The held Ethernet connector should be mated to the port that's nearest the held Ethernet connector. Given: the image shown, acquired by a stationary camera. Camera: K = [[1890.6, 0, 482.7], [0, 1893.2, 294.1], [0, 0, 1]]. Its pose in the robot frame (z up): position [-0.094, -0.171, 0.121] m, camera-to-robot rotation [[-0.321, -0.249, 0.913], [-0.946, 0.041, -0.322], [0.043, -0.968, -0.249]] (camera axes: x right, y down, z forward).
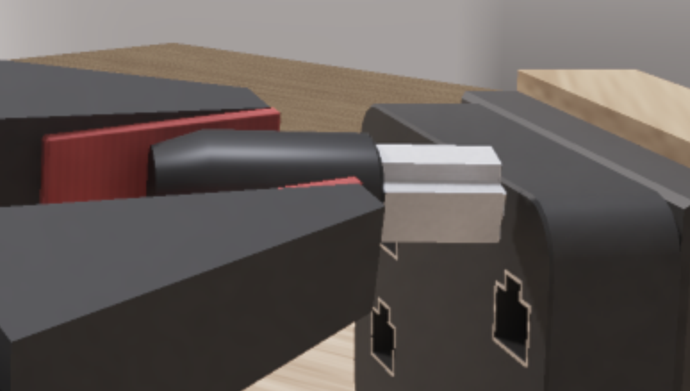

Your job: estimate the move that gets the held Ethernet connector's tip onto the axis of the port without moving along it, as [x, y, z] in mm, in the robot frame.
[-0.1, 0.0, -16.1]
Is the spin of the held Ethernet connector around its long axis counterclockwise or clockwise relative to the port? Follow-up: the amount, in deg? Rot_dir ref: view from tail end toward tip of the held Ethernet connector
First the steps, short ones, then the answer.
Across its tip, its midline runs from (486, 228) to (496, 163)
Matched to the port, that would run from (489, 231) to (494, 160)
So it's rolled about 15° clockwise
Answer: clockwise, 15°
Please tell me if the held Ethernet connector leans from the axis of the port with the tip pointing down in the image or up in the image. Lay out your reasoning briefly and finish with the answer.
Tip at (491, 196)
30 mm back along its center line: (246, 193)
If it were straight, that would be at (249, 202)
The difference has a component of 9.9 px up in the image
At about 8.56 px/mm, that's 9.9 / 8.56 = 1.2 mm
Its tail end leans asin(1.2 / 30) = 2° that way, so its tip points down in the image
Answer: down
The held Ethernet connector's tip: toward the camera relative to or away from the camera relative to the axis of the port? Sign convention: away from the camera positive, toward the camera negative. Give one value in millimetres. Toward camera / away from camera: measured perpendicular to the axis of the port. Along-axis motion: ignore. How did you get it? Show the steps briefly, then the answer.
Tip at (491, 196), port at (511, 323)
Gap along the axis ≈ 3.3 mm
Pushed straight in, it lands at (517, 195)
Its miss has a component of 10.5 px toward the camera
Scale that way ≈ 2.74 px/mm
Offset = 10.5 / 2.74 = 3.8 mm
Answer: -3.8
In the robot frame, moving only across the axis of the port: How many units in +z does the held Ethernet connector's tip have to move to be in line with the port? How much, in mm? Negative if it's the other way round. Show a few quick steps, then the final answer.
Move down in the image ≈ 15.7 mm, along [-0.25, 0.00, -0.97]
Move away from the camera ≈ 3.8 mm, along [0.97, 0.00, -0.25]
z: 15.7 × -0.97 + 3.8 × -0.25 = -16.2 mm
Answer: -16.2
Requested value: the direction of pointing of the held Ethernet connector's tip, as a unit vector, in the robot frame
[-0.06, -1.00, -0.03]
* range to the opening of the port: 23.5 cm
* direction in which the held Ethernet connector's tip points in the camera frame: [0.96, 0.00, 0.27]
